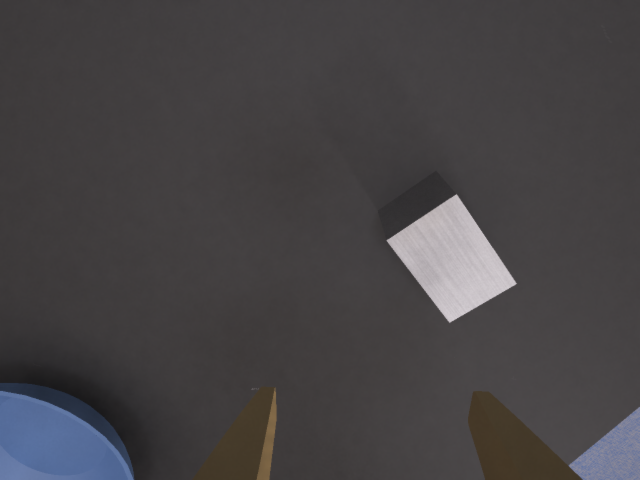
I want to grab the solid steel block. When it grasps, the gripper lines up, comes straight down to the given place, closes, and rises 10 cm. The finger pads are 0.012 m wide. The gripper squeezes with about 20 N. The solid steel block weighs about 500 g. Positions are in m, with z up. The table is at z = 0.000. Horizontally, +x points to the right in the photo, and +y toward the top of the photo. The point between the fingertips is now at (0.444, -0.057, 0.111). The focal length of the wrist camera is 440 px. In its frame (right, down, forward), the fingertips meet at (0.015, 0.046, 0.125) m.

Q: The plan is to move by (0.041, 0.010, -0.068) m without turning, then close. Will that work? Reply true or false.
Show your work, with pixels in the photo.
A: Open fingertips: (391, 264) and (524, 266)
Their height above the table: 0.043 m
Way in: clear.
Between the pads: nothing. They close 0.006 m short of it.
Answer: false
